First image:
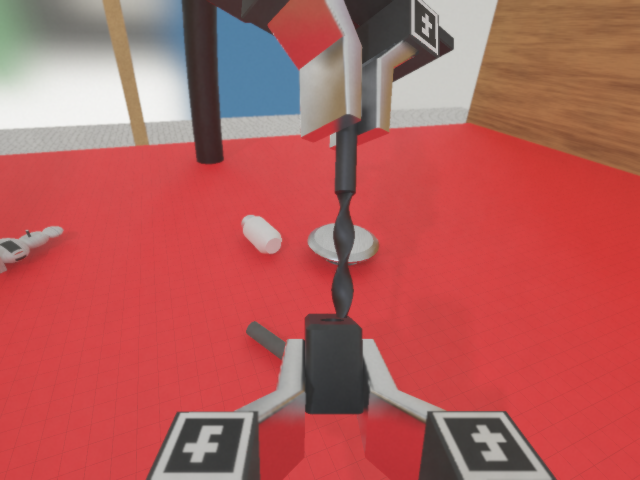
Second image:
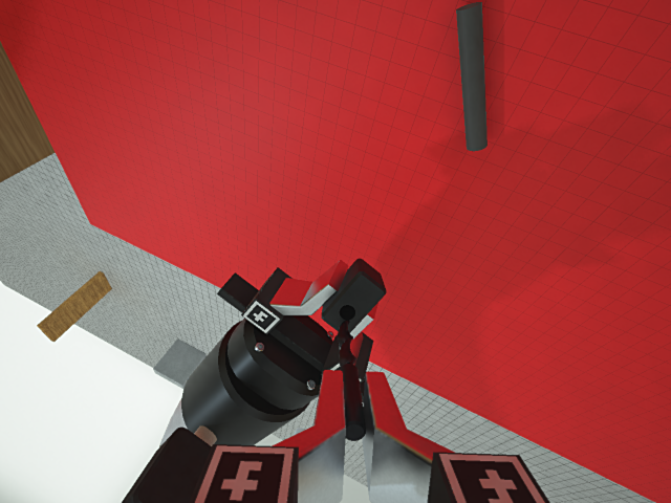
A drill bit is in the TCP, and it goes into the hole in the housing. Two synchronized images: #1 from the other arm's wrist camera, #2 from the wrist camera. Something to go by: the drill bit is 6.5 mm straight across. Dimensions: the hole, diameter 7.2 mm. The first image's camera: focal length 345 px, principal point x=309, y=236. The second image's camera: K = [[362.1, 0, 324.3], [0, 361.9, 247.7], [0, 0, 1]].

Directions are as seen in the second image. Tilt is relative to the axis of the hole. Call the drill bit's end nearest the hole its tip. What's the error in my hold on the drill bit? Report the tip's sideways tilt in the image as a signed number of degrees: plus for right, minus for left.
-2°

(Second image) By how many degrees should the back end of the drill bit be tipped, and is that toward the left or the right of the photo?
2°, toward the left.

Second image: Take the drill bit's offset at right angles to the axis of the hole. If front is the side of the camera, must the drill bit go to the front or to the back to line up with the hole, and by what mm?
To the front, 5.3 mm.

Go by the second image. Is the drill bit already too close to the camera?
No

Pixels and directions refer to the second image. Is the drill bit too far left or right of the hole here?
left
